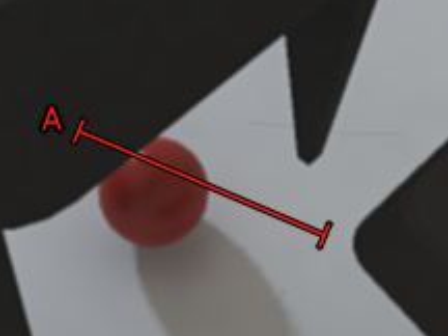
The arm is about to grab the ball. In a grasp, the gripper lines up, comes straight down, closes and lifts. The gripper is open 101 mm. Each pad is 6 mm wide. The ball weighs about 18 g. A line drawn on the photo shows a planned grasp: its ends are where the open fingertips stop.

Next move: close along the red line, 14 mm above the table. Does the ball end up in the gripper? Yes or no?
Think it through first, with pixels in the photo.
Open fingertips: (78, 131) and (324, 235)
Way in: clear.
The fingers overlap it by 21 mm from their tips.
They meet a corner or a slope.
That's too steep for friction to hold.
Answer: No
